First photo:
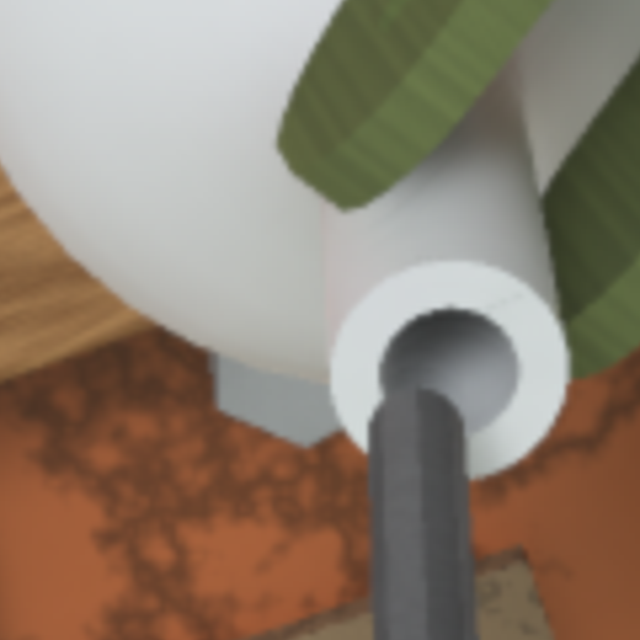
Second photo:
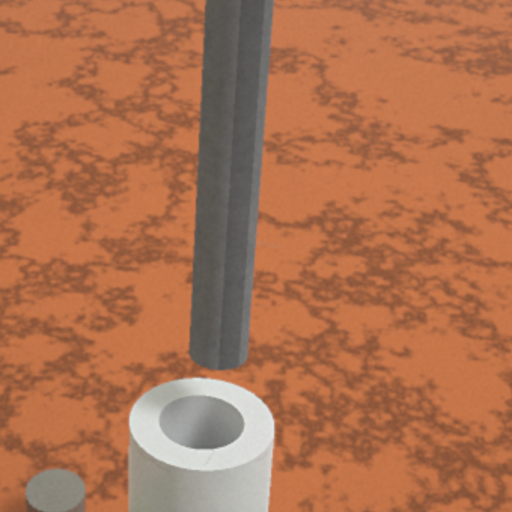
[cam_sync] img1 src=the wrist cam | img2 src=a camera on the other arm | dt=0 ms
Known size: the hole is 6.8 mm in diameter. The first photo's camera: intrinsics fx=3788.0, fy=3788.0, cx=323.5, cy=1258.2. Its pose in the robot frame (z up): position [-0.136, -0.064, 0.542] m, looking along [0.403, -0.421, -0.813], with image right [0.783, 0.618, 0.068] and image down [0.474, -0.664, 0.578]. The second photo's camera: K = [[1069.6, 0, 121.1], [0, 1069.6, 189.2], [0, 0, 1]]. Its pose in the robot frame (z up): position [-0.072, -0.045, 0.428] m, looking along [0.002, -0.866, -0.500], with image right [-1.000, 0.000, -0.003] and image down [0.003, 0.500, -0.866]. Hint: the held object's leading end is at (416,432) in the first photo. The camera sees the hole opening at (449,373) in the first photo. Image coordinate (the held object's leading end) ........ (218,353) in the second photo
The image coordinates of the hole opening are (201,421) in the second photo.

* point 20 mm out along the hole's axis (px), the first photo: (472,572)
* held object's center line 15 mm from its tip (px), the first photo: (423,588)
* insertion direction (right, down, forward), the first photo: [-0.03, -0.62, 0.79]
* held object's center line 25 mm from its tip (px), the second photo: (236,43)
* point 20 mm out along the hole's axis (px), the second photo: (210,194)
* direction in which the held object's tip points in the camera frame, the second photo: [-0.01, 0.91, 0.42]
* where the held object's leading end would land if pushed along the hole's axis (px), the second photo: (215,410)
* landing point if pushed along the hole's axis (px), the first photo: (411,381)
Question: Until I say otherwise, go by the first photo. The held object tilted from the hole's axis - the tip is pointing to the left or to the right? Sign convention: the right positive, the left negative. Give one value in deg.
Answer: +1
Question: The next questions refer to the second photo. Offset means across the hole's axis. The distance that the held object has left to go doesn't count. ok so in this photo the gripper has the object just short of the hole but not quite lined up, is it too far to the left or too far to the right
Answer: too far to the right
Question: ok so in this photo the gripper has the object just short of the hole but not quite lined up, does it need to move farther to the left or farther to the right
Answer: farther to the left
